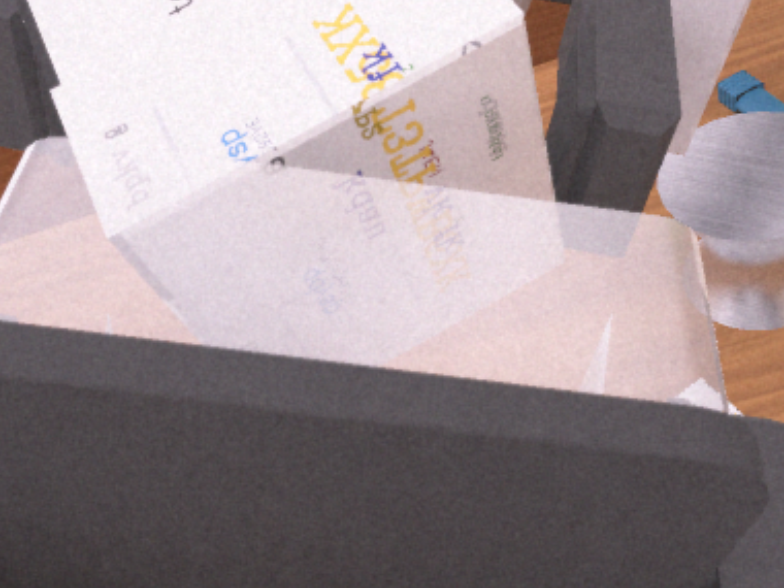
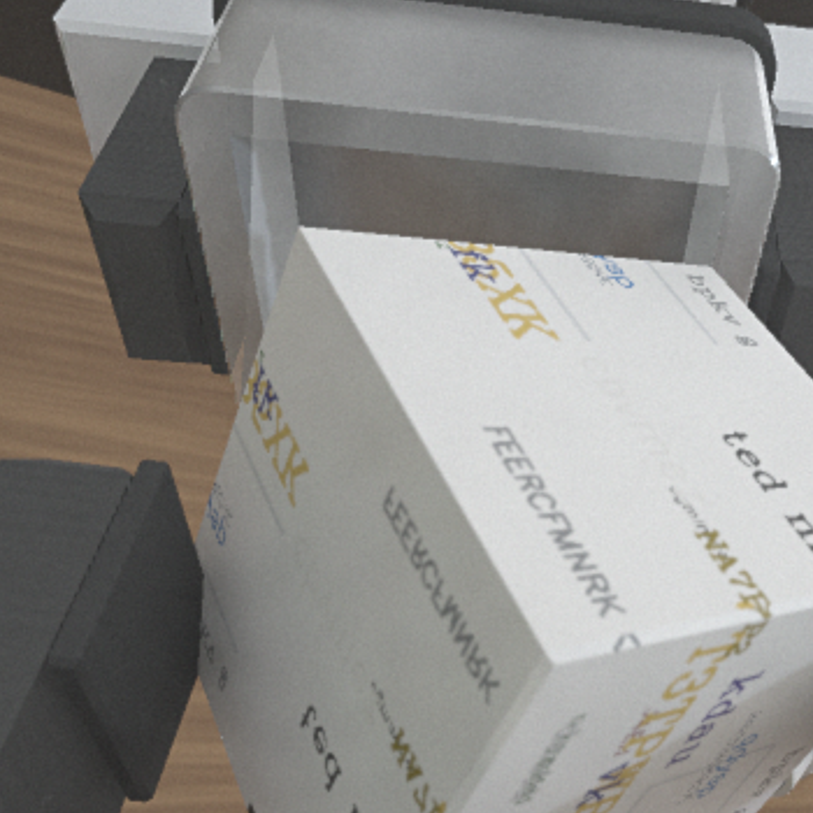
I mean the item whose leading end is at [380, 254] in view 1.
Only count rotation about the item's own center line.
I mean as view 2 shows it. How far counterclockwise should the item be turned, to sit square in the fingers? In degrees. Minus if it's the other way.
21.9
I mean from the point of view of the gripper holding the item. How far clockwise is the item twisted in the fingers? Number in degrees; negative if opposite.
21.9
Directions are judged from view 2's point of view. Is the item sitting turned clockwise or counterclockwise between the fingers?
clockwise
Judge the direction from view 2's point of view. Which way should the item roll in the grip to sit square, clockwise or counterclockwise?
counterclockwise
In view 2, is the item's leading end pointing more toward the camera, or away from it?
away
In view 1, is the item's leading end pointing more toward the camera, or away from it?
toward
